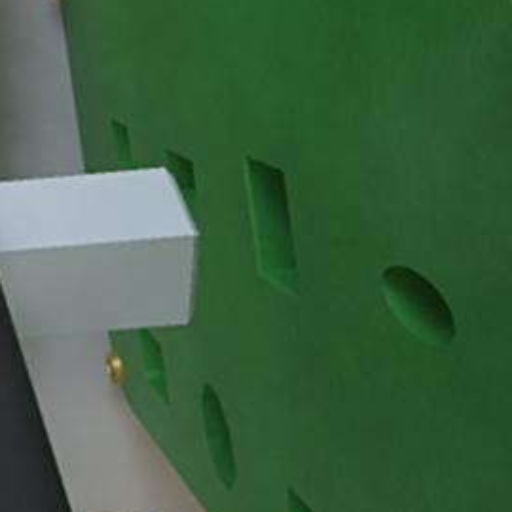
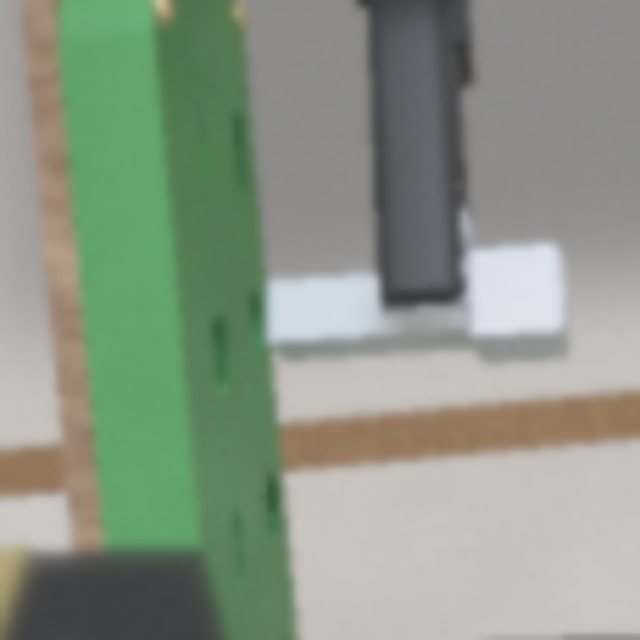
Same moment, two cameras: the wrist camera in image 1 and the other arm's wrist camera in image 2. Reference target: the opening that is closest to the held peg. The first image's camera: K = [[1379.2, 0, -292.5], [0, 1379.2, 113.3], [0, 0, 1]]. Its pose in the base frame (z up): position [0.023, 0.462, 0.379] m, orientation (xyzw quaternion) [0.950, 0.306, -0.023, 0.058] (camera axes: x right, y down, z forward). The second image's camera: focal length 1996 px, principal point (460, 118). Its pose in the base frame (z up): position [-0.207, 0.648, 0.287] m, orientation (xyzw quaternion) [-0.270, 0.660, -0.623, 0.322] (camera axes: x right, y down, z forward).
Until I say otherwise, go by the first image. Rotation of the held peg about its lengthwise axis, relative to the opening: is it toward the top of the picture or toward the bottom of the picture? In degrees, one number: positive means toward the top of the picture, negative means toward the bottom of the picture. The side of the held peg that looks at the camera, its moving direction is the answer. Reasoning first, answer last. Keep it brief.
Across its tip, its midline runs from (180, 281) to (185, 205)
Matched to the opening, that would run from (186, 291) to (179, 196)
So it's rolled about 27° toward the bottom of the picture
Answer: -27
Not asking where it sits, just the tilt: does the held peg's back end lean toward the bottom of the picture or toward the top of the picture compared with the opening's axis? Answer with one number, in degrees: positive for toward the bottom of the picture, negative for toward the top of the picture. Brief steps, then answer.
Tip at (183, 244)
10 mm back along its center line: (72, 253)
If it were straight, that would be at (73, 260)
The difference has a component of 6.7 px toward the top of the picture
At about 10.93 px/mm, that's 6.7 / 10.93 = 0.6 mm
Its back end leans asin(0.6 / 10) = 3° that way, so its tip points toward the bottom of the picture
Answer: -3
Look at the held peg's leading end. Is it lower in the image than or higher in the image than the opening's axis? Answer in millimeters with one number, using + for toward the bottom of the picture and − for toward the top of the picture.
0.6
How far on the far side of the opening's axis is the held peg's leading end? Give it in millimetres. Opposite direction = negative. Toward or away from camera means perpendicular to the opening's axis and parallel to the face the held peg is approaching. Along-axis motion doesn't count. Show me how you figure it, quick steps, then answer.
The first image: tip at (183, 244), opening at (270, 225)
The second image: tip at (273, 322), opening at (221, 353)
Let g be the gap along the axis, d the offset away from the first image's camera, and s the offset downward in the first image
s ≈ 0.6 mm
In the first image it looks 7.6 mm out along the axis: 0.96 g + 0.27 d = 7.6
In the second image it looks -4.4 mm across the axis (down is positive): 0.94 d - 0.34 s = -4.4
Solving: g = 9.2 mm, d = -4.5 mm
Answer: -4.5
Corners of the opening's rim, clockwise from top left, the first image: (243, 156), (282, 173), (299, 299), (258, 272)
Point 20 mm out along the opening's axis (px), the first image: (56, 256)
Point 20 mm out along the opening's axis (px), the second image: (341, 343)
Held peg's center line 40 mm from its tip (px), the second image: (515, 305)
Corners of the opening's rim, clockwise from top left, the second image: (211, 322), (225, 314), (231, 383), (218, 394)
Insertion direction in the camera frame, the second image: [-0.99, 0.09, 0.08]
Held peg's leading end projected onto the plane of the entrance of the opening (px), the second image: (219, 326)
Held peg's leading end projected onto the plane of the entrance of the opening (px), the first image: (285, 229)
